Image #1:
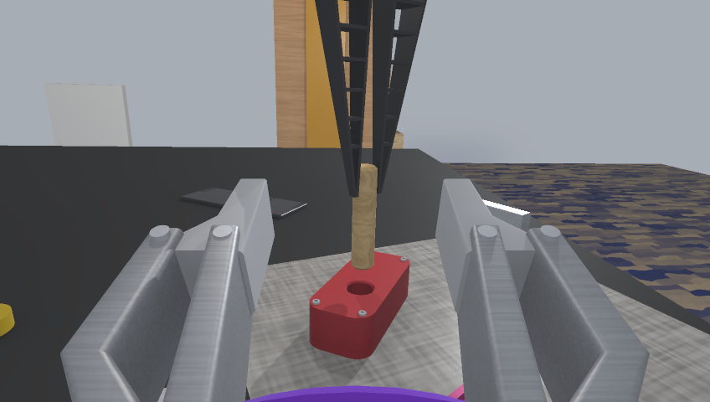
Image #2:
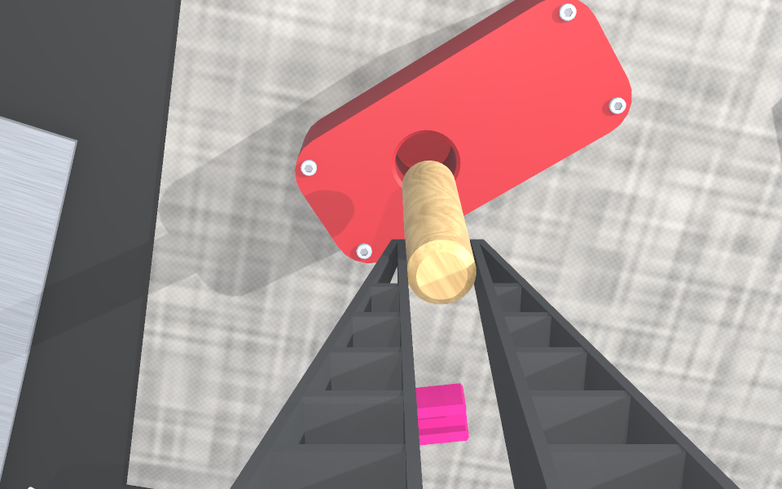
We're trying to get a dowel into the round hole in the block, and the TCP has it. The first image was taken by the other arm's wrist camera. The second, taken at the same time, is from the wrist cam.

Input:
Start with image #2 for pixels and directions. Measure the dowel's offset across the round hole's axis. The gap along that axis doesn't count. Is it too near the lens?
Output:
No
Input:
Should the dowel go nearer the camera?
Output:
Yes
